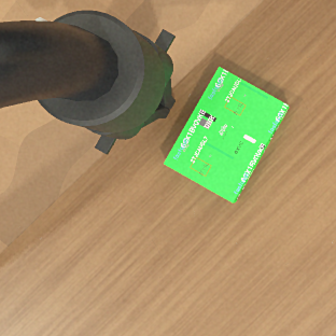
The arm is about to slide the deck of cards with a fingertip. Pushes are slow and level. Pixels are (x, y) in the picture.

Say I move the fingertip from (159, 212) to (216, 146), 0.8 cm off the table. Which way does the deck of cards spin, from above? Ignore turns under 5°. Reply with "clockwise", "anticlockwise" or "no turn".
no turn
